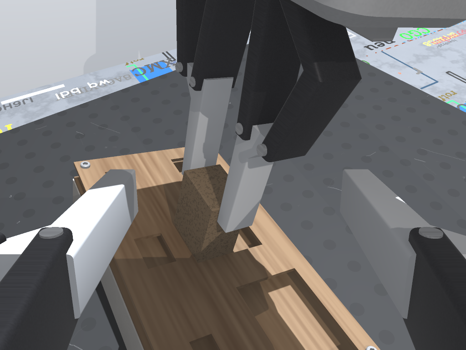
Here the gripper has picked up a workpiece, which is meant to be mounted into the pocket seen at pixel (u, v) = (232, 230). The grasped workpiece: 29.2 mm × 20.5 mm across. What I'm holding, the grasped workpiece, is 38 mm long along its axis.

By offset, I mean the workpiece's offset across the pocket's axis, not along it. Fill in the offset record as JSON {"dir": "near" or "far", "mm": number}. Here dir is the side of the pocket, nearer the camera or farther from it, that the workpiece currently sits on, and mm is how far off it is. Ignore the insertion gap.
{"dir": "near", "mm": 12.6}

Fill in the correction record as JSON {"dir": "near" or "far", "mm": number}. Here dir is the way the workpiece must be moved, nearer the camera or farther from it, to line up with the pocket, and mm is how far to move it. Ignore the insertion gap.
{"dir": "far", "mm": 12.6}

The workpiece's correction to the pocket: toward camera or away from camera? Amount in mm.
Away from camera, 12.6 mm.

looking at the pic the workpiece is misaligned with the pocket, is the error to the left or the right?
to the left

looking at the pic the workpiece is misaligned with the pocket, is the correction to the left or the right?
to the right

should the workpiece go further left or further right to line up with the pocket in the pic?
further right

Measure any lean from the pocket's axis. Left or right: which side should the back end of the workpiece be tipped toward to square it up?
Left

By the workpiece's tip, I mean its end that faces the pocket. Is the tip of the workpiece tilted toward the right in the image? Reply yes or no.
no

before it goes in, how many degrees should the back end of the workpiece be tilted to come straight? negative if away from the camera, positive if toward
-2°

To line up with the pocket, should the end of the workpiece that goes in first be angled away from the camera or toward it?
toward
